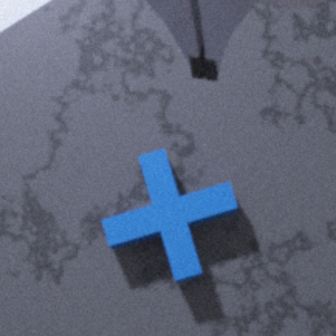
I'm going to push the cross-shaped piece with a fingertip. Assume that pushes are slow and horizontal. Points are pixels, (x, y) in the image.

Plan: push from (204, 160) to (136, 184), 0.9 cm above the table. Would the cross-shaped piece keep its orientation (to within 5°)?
No.

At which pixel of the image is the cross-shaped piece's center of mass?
(170, 216)

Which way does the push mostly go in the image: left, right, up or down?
left
